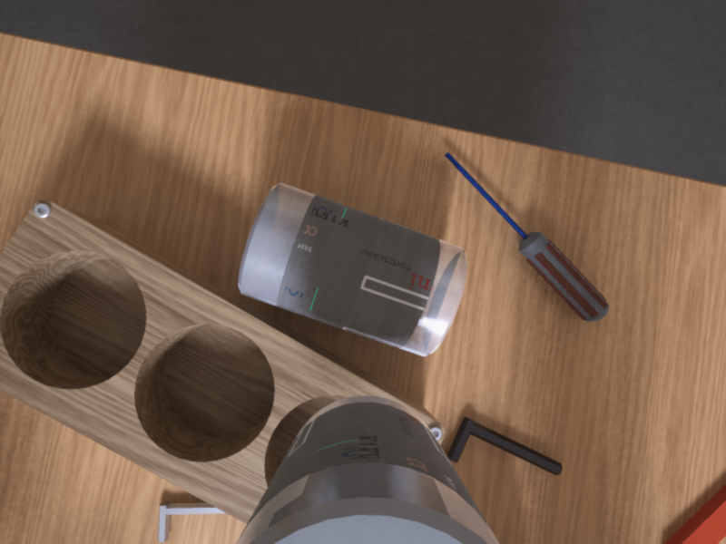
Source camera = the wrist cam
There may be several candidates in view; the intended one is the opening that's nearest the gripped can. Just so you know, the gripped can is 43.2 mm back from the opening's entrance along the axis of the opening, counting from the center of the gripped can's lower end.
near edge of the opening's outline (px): (322, 396)

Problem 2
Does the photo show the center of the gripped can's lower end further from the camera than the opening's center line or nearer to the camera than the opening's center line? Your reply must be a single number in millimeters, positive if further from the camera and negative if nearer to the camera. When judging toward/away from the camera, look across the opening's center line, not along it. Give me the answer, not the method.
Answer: -8.0

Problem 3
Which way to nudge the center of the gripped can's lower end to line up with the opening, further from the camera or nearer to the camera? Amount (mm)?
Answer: further, 8.0 mm
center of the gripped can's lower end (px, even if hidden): (365, 475)
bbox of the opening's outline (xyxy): [264, 395, 398, 532]
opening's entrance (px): (332, 463)
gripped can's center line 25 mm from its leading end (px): (366, 502)

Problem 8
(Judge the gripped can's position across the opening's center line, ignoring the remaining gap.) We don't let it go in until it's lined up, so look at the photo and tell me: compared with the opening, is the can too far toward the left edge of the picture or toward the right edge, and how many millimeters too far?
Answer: Toward the right edge, 12.9 mm

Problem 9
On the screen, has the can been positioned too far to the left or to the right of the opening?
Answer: It has been positioned too far to the right.

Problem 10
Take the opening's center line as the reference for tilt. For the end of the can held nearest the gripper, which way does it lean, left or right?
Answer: left

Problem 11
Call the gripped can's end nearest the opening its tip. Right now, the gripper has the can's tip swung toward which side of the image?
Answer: Right
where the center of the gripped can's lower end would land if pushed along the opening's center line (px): (356, 441)

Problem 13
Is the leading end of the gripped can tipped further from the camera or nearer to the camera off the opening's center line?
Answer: further

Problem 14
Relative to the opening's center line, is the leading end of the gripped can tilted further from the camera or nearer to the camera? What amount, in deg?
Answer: further, 2.6 degrees
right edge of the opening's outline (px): (398, 450)
